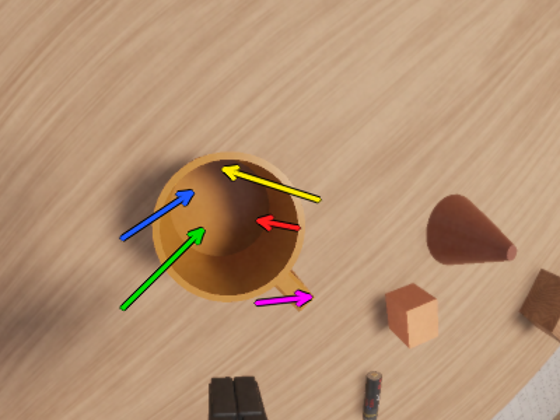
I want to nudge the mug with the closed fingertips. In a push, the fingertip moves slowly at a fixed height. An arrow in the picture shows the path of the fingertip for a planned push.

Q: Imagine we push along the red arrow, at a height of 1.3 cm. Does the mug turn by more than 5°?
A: No
